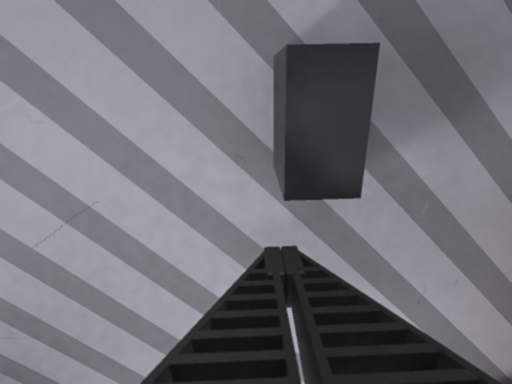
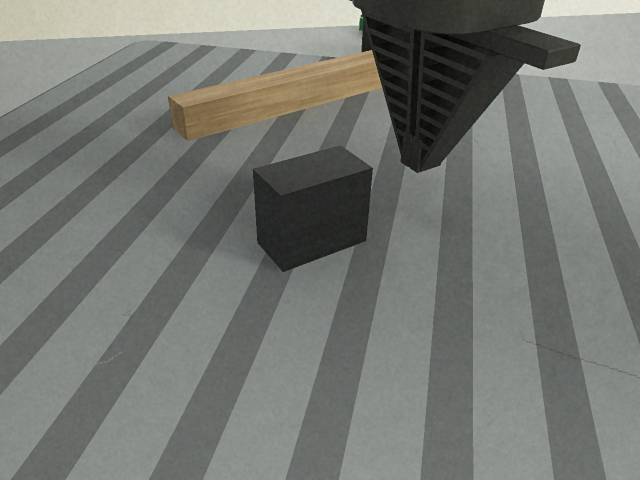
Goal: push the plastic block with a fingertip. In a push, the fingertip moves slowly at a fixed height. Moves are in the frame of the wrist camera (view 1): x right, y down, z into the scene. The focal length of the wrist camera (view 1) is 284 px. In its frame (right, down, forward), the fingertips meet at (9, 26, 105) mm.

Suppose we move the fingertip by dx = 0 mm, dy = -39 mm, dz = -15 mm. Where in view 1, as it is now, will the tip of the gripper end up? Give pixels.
(284, 151)

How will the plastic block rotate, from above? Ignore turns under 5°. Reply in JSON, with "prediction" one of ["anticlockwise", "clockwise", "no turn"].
{"prediction": "clockwise"}

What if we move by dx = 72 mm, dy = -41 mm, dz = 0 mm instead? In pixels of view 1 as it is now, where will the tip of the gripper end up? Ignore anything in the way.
(474, 152)
